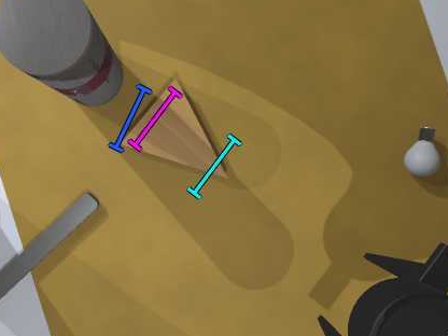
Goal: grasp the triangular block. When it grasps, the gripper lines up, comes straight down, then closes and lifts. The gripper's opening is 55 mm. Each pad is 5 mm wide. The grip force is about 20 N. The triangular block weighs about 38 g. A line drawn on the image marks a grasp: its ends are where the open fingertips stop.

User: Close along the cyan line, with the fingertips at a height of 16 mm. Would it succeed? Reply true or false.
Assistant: true
